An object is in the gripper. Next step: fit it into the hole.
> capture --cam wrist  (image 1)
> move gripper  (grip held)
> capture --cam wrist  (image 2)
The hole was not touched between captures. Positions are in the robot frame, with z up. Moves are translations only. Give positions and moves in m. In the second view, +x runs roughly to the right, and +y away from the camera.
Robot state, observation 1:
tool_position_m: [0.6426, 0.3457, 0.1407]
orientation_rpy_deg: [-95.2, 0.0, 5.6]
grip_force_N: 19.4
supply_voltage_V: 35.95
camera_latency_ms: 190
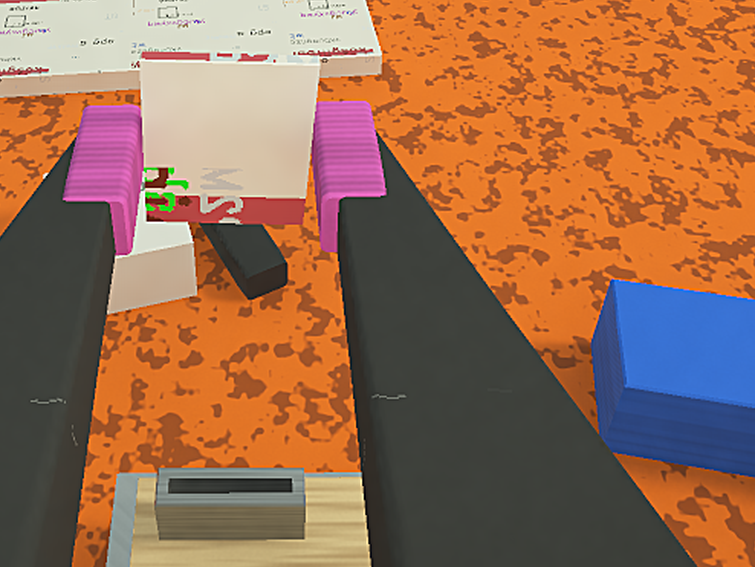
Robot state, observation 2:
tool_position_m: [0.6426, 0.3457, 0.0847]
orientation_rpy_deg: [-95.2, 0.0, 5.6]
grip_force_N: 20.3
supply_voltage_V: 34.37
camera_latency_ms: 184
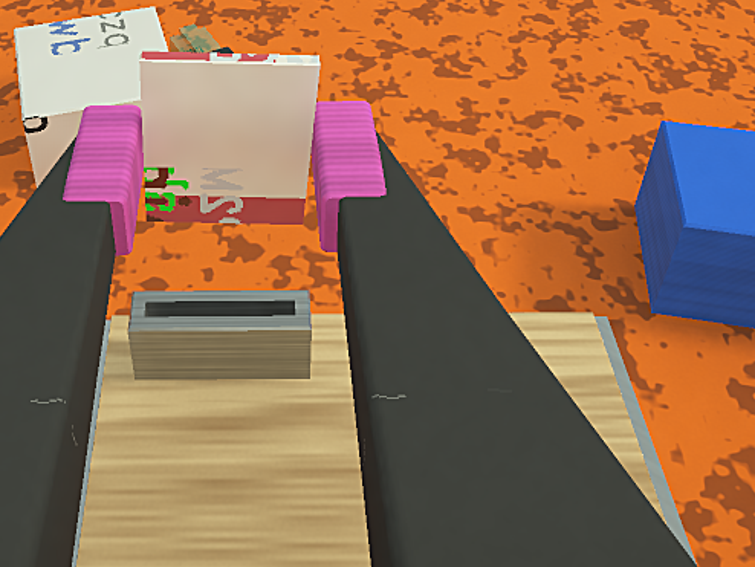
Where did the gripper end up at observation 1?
[0.6426, 0.3457, 0.1407]
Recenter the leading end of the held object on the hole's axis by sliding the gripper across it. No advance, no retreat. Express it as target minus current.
[-0.0013, -0.0012, 0.0000]
